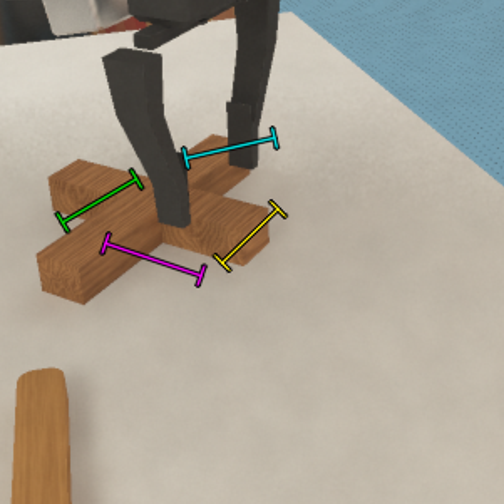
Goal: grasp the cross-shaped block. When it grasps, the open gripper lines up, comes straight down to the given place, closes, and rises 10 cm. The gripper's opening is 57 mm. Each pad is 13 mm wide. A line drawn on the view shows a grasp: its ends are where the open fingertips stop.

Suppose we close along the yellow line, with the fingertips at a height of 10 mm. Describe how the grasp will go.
It's held firmly, and lifts cleanly.
